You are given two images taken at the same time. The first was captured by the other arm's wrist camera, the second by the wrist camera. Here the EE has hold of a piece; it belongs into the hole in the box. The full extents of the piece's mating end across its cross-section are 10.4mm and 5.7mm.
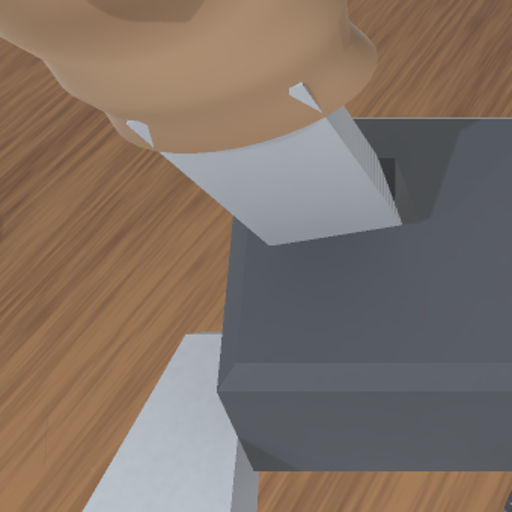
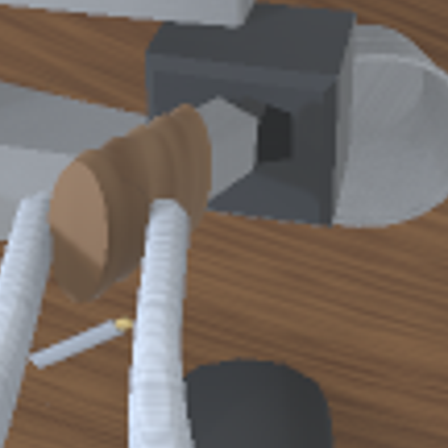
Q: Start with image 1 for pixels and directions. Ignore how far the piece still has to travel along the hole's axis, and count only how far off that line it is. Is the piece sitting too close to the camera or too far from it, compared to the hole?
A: Too close
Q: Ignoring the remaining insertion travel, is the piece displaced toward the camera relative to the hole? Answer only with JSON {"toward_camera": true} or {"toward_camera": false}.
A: {"toward_camera": true}
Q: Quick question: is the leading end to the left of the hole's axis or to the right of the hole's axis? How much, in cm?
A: left, 0.1 cm
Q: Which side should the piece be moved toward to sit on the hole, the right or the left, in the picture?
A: right
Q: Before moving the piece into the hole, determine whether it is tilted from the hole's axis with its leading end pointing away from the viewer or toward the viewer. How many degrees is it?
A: away, 11 degrees
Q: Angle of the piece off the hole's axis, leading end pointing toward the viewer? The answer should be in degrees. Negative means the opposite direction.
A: -11
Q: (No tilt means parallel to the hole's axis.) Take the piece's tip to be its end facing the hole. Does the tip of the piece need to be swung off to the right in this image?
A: No.
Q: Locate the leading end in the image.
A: (335, 201)
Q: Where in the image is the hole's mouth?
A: (348, 190)
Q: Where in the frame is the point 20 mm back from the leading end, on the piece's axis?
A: (194, 36)
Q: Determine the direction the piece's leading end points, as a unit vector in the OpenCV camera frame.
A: [0.30, 0.19, 0.94]
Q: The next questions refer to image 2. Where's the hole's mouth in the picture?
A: (267, 134)
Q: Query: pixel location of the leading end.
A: (236, 138)
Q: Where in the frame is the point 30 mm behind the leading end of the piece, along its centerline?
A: (117, 210)
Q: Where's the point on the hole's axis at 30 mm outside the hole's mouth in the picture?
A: (212, 286)
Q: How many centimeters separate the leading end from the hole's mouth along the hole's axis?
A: 0.3 cm
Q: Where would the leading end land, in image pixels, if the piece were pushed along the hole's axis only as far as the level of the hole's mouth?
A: (241, 126)
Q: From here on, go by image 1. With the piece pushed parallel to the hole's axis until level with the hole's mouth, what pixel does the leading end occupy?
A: (337, 225)
